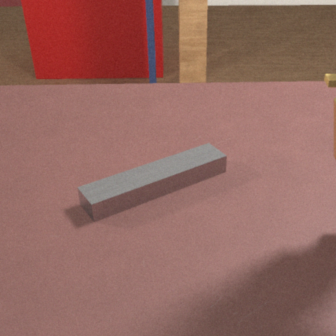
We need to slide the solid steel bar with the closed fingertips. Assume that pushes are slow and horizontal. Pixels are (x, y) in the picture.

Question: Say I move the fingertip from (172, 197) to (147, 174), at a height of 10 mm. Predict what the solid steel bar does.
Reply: It slides, and turns clockwise by about 25° (seen from above).
